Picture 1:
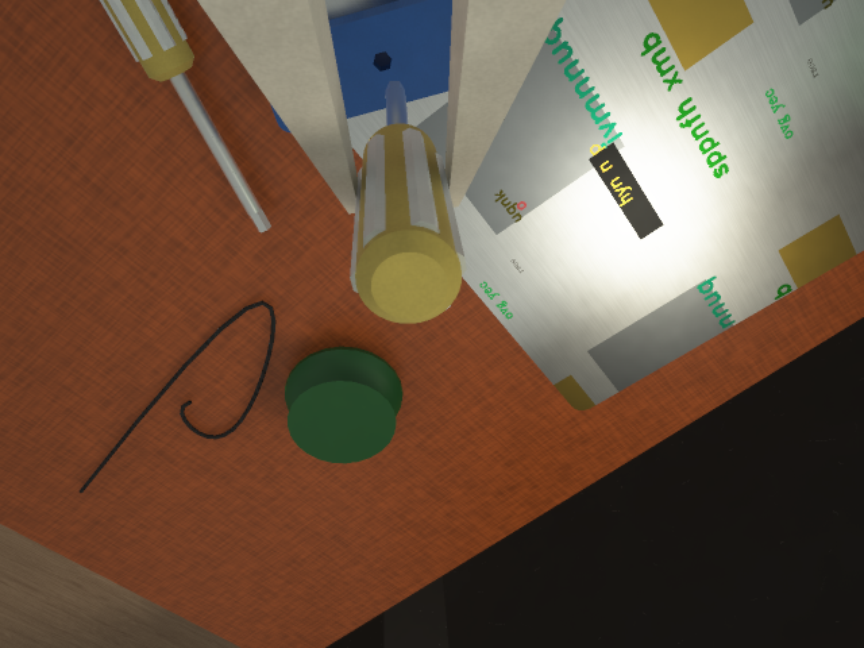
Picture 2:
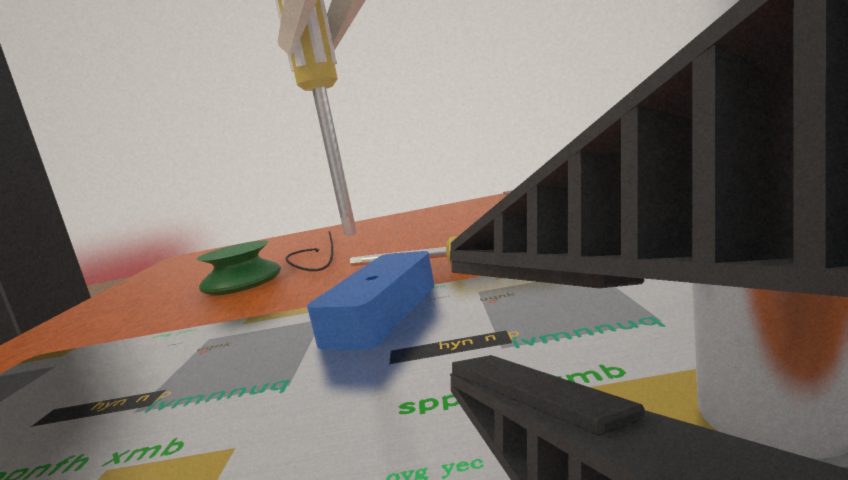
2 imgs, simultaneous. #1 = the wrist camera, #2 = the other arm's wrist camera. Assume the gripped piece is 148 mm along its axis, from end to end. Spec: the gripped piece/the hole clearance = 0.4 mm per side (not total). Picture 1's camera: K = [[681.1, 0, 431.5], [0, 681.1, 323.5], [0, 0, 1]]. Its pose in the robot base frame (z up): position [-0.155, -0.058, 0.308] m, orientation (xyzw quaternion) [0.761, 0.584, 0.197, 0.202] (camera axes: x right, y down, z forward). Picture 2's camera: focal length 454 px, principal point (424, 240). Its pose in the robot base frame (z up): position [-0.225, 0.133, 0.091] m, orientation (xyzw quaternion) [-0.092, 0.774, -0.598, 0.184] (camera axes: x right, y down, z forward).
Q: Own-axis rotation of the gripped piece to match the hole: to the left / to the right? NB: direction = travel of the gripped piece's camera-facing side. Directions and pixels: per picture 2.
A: right
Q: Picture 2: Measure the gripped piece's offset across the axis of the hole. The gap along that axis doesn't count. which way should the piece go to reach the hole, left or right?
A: right
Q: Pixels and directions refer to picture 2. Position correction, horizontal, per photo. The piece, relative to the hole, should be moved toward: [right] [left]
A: Right
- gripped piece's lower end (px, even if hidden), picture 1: (395, 89)
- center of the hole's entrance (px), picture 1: (382, 61)
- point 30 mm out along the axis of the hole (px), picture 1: (382, 79)
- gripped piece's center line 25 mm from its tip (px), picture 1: (396, 107)
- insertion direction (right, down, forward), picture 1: [-0.06, -0.54, 0.84]
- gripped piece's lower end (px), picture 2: (350, 234)
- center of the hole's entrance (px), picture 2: (371, 278)
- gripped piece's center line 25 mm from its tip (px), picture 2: (340, 187)
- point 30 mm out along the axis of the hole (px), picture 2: (360, 225)
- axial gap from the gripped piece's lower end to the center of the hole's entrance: 26.4 mm
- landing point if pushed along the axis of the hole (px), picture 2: (360, 280)
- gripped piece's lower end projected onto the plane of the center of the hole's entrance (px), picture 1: (393, 73)
